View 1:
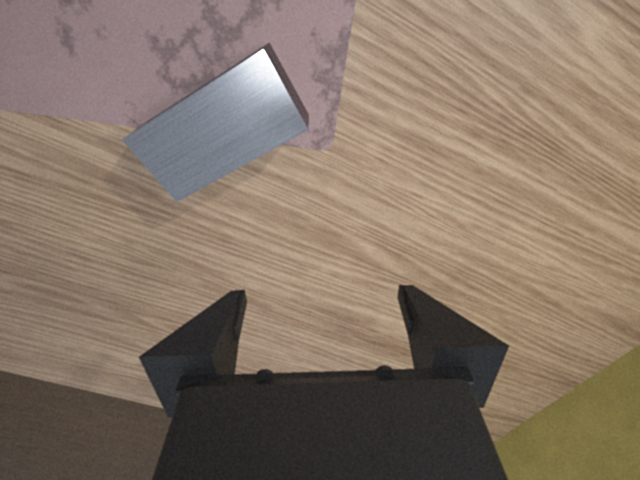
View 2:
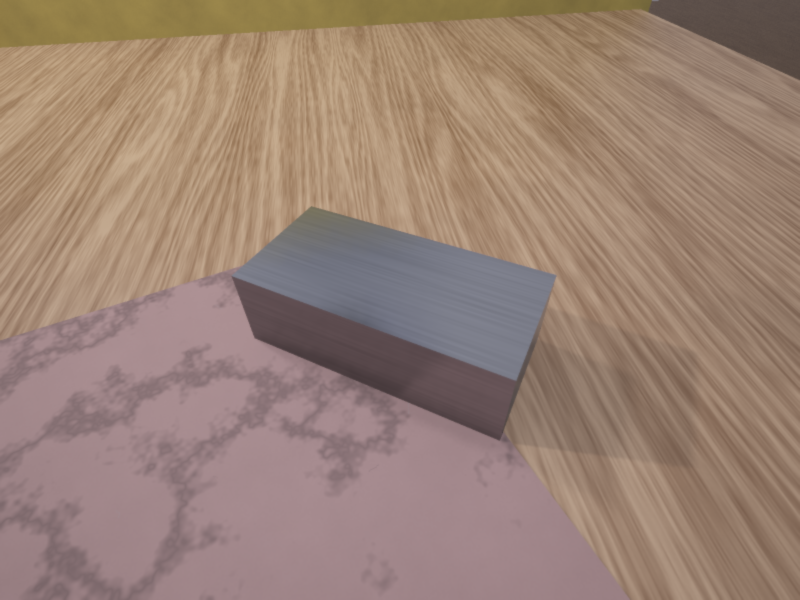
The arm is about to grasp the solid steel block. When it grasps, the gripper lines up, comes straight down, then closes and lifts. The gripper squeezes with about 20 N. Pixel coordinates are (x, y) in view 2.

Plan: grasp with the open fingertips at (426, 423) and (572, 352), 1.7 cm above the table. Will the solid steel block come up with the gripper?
No
